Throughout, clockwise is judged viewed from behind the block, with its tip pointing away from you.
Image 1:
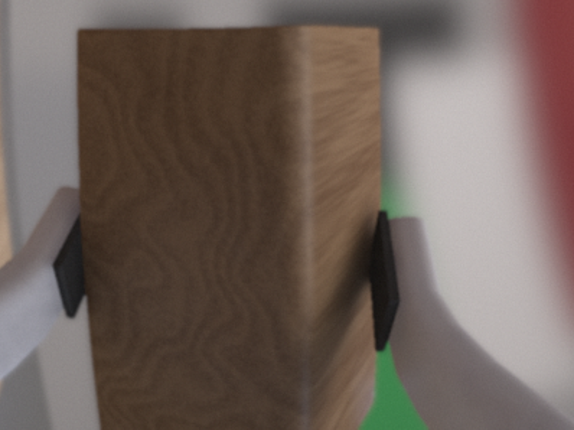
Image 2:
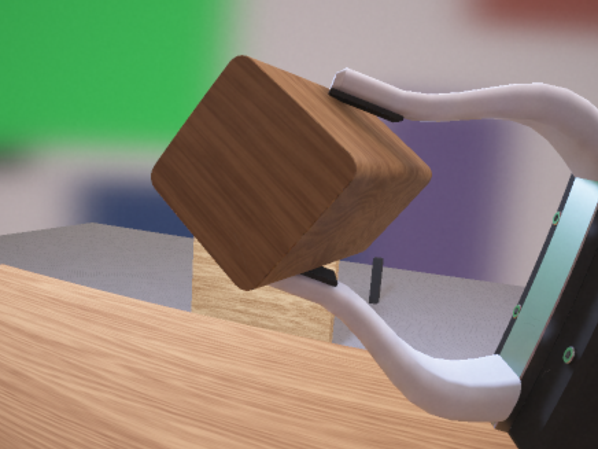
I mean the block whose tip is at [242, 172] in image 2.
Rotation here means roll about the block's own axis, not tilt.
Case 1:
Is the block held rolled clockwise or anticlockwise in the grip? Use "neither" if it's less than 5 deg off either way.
Anticlockwise
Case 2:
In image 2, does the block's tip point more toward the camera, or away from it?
Toward
